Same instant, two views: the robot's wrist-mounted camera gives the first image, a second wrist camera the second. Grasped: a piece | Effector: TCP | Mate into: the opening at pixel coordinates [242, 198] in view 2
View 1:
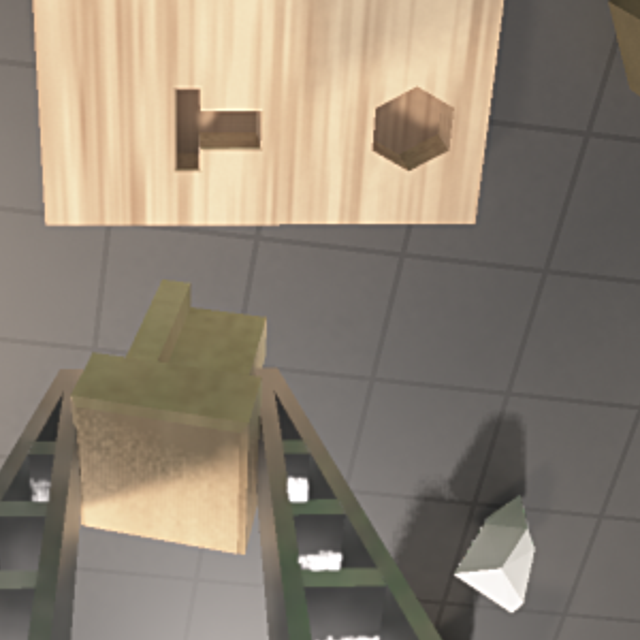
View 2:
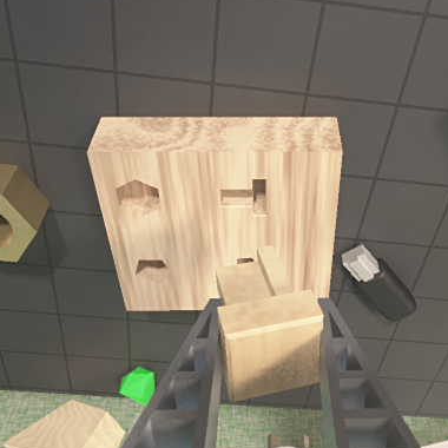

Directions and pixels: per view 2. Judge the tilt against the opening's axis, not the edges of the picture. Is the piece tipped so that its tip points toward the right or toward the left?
Its tip points toward the left.

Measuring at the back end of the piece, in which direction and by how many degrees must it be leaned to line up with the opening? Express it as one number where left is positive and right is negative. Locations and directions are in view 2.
+14°

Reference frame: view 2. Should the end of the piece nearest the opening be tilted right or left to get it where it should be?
right

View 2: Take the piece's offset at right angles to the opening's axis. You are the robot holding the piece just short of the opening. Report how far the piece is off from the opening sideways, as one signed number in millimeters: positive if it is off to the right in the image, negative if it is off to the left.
+1.8 mm

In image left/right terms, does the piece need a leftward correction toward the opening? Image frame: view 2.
Yes

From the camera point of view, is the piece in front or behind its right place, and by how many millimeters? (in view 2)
In front, 16.1 mm

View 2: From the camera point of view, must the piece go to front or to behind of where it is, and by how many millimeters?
To behind, 16.1 mm

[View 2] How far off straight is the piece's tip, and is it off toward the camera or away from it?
8°, away from the camera
